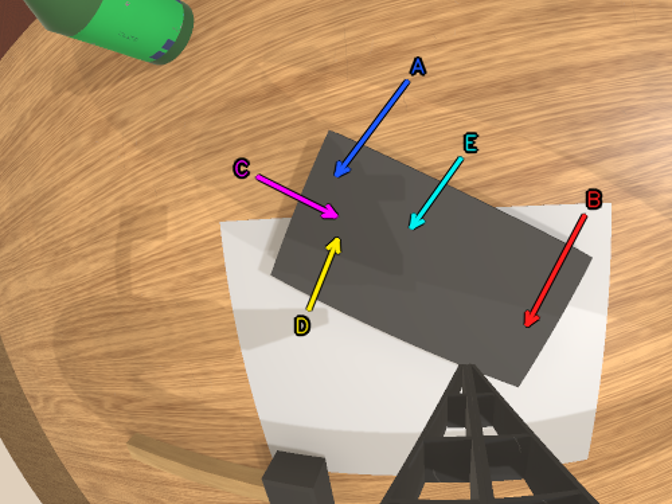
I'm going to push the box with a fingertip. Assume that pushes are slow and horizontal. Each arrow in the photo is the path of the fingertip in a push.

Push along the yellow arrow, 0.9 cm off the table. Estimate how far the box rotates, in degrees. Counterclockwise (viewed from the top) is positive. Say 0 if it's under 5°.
-20
